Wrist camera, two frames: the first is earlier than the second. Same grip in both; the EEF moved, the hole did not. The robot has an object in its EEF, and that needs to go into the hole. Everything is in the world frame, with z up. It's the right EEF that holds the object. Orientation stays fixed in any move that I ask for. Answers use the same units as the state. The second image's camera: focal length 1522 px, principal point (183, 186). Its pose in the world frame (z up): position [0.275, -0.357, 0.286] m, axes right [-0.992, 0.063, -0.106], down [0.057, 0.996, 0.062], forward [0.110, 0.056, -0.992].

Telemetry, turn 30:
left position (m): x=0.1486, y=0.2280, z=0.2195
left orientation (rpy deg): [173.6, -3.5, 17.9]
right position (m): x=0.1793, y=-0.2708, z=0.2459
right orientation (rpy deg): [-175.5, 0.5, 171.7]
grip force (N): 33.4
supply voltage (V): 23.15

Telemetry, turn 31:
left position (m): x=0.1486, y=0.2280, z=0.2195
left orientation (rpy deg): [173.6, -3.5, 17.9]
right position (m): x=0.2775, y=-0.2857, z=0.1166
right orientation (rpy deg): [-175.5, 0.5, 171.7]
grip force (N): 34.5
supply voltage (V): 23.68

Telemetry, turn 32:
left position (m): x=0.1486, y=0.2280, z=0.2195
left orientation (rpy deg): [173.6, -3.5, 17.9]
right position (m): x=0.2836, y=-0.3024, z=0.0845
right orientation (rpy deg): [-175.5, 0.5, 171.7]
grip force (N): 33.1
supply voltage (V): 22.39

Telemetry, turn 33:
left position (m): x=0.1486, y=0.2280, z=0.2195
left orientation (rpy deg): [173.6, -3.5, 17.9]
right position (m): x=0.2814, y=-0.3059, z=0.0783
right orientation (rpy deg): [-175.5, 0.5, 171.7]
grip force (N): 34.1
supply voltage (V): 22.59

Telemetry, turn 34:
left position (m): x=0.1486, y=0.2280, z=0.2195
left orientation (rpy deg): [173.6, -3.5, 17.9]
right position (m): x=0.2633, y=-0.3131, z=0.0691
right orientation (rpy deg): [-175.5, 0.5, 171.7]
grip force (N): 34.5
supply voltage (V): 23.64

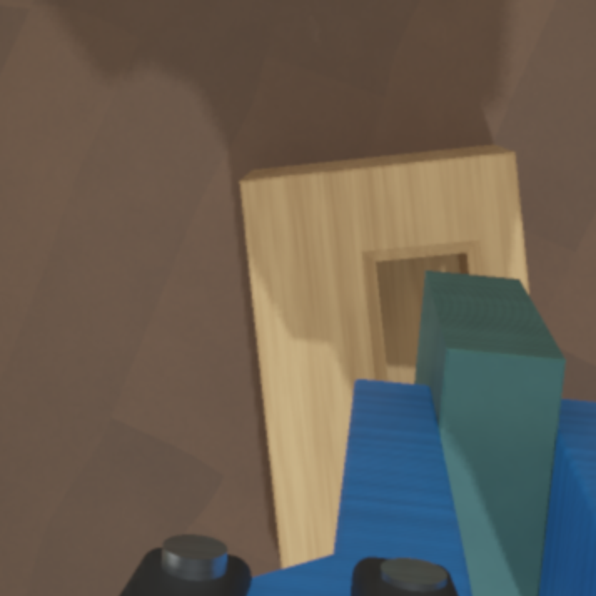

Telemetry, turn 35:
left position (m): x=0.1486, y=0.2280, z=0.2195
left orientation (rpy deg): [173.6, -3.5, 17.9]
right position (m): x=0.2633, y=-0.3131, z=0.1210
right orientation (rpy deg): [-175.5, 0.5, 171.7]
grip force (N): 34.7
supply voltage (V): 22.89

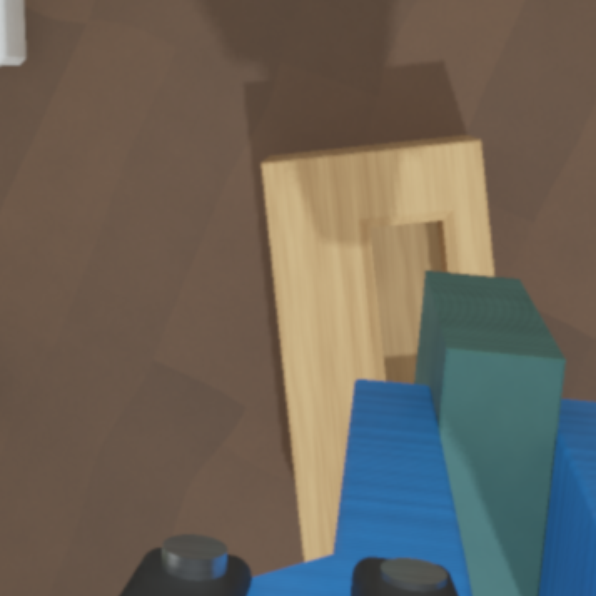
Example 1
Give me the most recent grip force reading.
34.7 N
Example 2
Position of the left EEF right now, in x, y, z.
x=0.1486, y=0.2280, z=0.2195
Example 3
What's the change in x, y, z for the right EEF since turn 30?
x=0.0840, y=-0.0423, z=-0.1249
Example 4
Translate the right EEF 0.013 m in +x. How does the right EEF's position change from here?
x=0.0130, y=0.0000, z=0.0000
